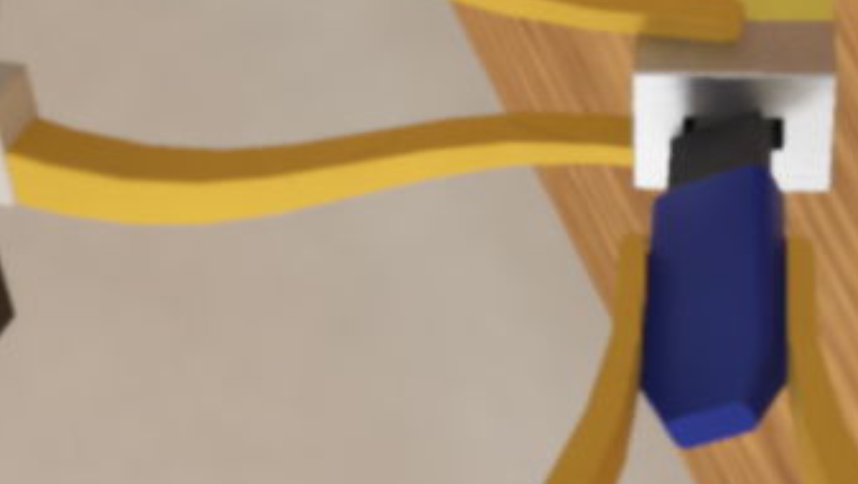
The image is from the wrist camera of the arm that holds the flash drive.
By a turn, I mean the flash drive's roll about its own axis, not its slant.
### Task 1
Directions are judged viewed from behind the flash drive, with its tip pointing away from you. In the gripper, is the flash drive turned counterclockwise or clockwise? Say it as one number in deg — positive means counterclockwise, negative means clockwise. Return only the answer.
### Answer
25
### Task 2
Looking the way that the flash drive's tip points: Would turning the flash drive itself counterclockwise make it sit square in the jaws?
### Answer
no
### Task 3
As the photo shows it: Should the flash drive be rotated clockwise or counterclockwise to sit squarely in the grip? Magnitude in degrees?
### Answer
clockwise, 25°
